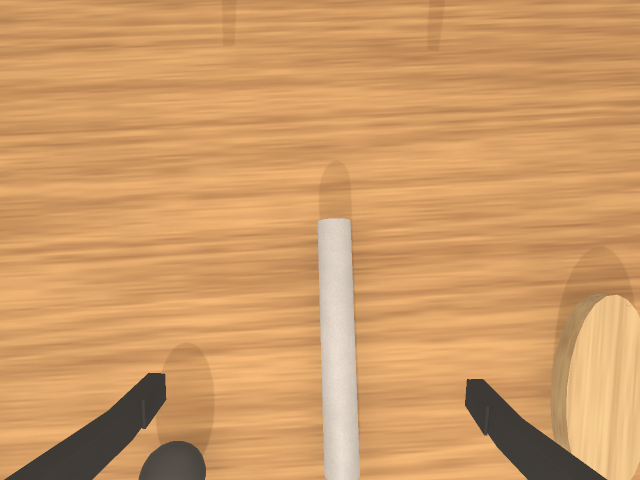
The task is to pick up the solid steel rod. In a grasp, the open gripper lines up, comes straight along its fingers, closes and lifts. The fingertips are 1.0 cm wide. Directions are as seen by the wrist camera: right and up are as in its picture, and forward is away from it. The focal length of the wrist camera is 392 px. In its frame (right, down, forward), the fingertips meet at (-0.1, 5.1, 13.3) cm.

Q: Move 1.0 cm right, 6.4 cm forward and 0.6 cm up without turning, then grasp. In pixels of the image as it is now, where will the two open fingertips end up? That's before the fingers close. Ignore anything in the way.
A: (235, 326) and (437, 330)

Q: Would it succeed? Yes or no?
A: No

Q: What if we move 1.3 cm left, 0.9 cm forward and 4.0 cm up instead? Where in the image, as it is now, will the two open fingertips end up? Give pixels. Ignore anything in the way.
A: (139, 265) and (421, 271)

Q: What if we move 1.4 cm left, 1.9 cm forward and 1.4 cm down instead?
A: (149, 404) and (412, 409)
